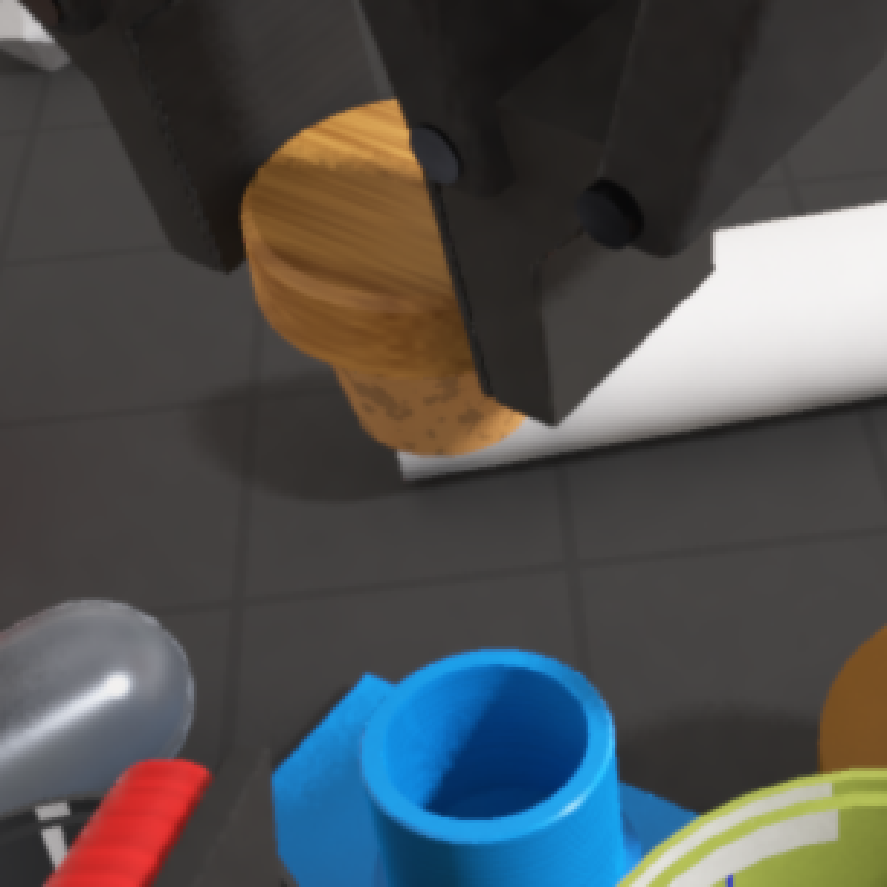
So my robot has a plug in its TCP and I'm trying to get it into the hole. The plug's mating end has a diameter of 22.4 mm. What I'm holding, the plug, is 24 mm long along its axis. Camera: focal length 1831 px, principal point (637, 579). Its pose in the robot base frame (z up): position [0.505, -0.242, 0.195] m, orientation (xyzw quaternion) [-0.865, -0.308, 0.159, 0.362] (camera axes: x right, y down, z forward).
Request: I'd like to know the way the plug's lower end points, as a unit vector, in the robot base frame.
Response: [-0.07, 0.02, -1.00]

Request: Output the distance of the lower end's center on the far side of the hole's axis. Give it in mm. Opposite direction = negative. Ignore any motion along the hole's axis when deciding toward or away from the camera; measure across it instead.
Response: 2.7

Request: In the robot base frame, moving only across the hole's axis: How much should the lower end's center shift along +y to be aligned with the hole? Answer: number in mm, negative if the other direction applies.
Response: -2.9

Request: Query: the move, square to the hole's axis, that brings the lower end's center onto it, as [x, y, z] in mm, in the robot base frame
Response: [1.2, -2.9, 0.0]

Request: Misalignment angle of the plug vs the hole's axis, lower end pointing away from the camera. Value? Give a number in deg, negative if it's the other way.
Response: 4

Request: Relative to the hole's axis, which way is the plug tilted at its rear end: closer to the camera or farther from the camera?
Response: closer

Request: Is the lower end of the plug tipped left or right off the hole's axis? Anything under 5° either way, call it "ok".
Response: ok

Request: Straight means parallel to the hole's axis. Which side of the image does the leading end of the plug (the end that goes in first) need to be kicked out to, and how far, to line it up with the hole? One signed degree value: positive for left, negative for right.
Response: -2°

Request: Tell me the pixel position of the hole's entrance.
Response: (485, 739)

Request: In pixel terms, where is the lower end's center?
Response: (444, 395)

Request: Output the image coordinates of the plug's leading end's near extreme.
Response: (454, 455)

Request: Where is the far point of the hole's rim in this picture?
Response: (473, 666)

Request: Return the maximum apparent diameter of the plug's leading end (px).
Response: 179 px

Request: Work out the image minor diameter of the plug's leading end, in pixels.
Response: 117 px

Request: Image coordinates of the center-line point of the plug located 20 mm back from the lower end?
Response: (425, 224)

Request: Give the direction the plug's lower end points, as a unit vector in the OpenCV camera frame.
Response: [0.01, 0.68, 0.73]

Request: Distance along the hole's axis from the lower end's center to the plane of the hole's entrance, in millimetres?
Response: 46.3 mm

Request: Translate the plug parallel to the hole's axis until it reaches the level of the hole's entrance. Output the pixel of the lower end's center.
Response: (495, 719)

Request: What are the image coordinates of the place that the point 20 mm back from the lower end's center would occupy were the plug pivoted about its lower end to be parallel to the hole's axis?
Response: (416, 216)

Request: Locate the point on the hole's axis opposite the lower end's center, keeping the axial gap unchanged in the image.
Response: (431, 415)
